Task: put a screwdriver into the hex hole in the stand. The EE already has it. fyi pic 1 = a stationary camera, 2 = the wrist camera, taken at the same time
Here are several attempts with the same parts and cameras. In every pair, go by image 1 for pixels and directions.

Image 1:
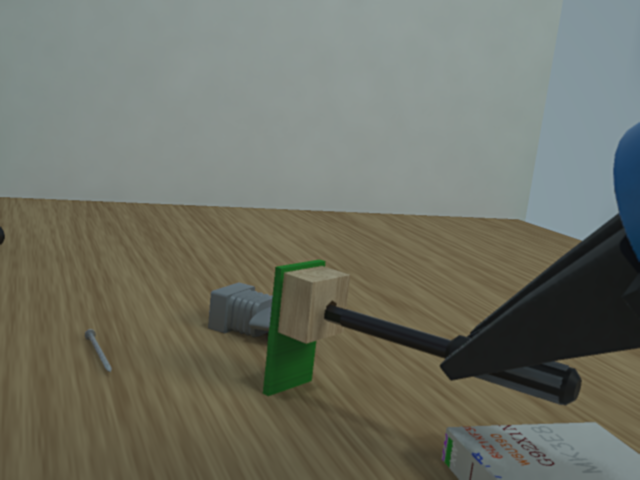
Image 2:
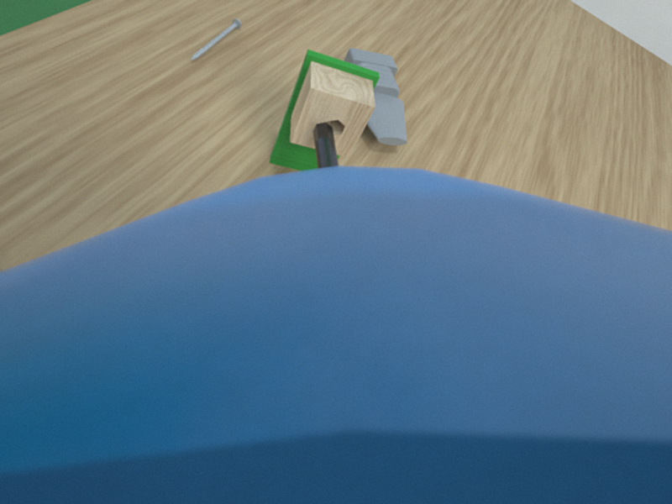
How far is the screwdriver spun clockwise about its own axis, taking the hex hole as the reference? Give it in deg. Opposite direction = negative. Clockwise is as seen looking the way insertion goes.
+0.9

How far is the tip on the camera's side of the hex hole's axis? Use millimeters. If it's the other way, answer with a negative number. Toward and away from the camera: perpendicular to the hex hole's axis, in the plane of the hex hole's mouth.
+5.2

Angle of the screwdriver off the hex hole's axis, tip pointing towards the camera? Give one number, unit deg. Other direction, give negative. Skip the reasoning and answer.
+5.2

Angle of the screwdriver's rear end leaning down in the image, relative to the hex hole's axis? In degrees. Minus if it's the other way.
-2.4

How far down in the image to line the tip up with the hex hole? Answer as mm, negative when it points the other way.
-2.0

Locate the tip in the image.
[327, 312]

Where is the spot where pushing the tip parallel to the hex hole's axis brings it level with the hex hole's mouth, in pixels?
[323, 311]

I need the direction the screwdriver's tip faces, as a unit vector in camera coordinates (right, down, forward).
[-0.82, -0.20, 0.54]

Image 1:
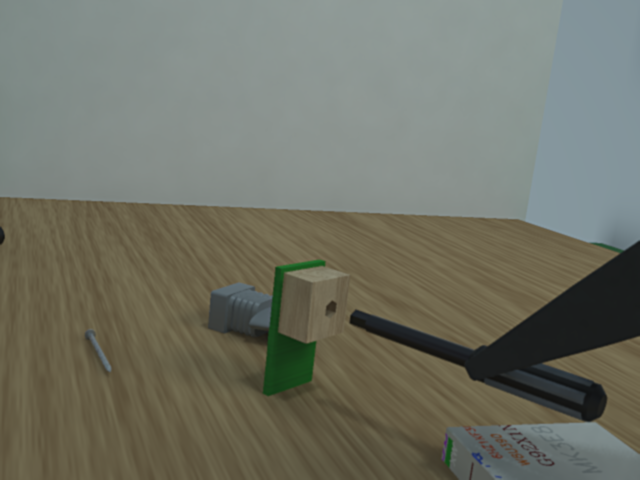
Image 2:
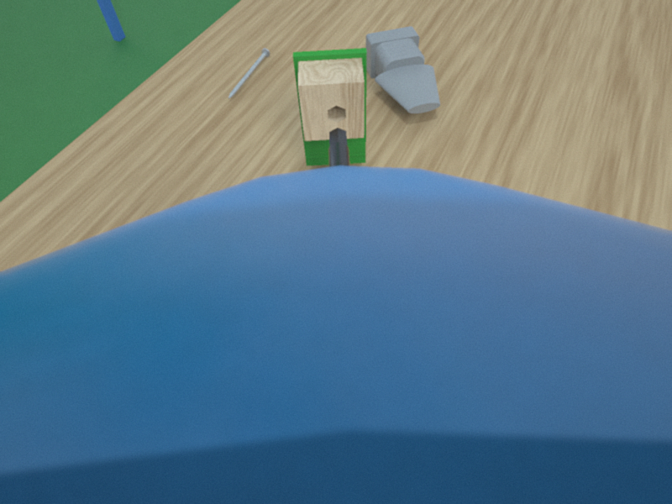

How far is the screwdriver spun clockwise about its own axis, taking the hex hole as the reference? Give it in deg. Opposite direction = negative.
0.0

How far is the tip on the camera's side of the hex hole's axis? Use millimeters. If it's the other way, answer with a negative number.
0.0

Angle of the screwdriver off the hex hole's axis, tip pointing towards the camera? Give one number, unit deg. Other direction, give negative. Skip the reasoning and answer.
0.0

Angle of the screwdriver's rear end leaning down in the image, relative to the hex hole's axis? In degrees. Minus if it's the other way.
0.0

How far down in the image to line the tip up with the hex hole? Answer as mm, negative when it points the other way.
0.0

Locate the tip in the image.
[353, 317]

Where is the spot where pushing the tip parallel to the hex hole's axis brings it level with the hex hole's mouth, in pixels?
[331, 309]

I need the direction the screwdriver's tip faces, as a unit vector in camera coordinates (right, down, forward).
[-0.76, -0.22, 0.62]

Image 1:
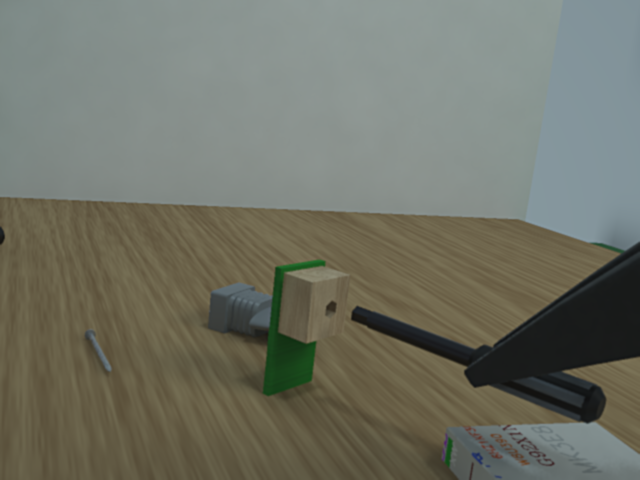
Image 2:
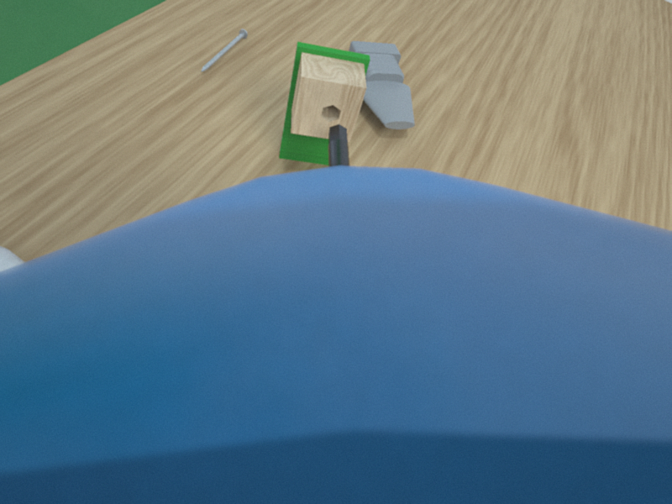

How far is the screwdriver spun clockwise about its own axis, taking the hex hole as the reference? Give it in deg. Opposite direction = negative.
-4.3

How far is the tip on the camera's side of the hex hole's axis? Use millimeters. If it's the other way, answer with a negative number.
-1.7

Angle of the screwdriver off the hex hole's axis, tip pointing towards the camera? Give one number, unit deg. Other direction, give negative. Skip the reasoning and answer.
+1.0

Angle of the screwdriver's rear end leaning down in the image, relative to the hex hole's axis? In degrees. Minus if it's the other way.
+1.4

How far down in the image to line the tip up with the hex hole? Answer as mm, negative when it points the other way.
+2.0

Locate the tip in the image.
[355, 313]

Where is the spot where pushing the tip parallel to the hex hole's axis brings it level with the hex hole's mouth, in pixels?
[334, 306]

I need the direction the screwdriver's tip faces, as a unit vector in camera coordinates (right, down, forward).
[-0.76, -0.24, 0.61]

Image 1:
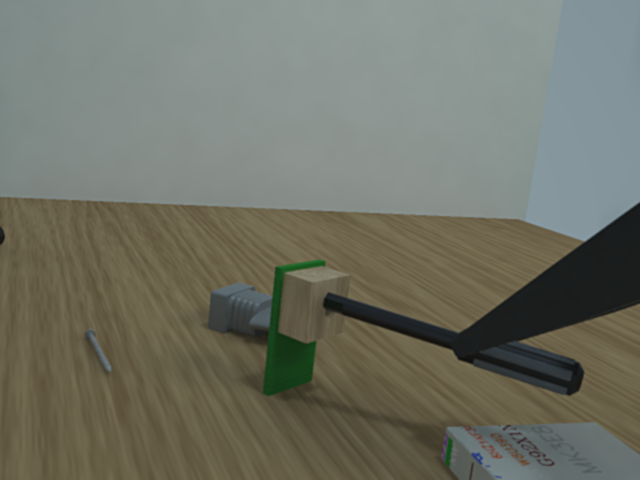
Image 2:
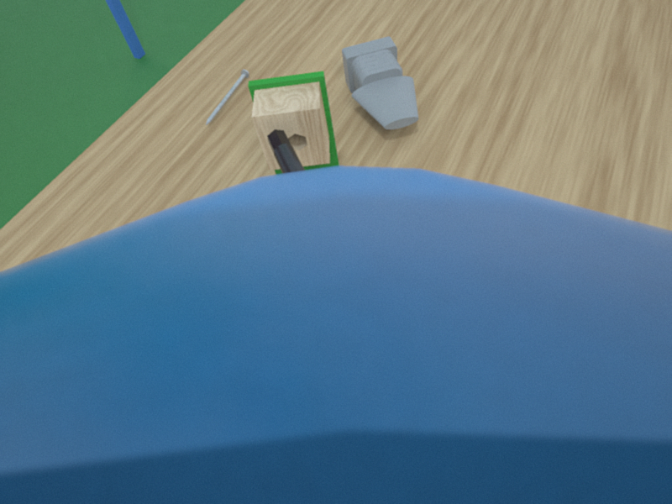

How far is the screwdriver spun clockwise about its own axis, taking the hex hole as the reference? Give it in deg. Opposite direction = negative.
+3.0

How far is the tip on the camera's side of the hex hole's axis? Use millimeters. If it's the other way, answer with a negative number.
+9.7

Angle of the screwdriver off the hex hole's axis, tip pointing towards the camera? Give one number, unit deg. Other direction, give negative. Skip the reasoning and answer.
+21.2

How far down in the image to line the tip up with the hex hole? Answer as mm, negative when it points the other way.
+3.3

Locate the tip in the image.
[325, 300]

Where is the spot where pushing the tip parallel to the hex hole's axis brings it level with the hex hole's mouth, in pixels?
[322, 299]

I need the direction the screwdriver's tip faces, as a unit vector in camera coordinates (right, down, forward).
[-0.92, -0.27, 0.29]

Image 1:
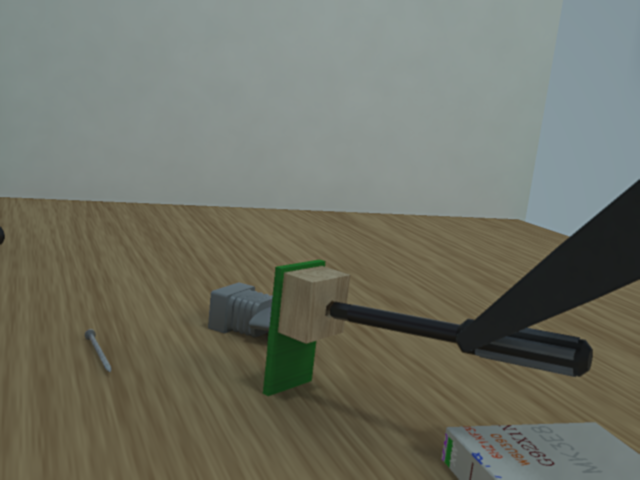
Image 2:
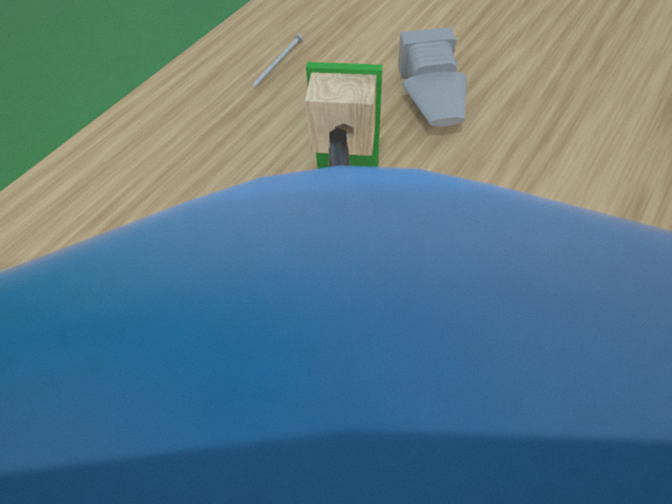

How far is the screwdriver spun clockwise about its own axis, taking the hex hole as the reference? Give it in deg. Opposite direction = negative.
0.0

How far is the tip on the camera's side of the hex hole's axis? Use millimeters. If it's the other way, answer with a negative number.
+2.7

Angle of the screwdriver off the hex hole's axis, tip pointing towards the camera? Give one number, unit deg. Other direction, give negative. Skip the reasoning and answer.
+6.6

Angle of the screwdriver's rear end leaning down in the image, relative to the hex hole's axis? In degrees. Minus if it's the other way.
-7.5

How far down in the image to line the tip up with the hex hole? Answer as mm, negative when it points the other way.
+0.2

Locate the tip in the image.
[333, 309]

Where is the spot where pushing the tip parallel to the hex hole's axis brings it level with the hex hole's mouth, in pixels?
[328, 307]

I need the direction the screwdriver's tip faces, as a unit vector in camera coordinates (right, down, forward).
[-0.85, -0.12, 0.51]
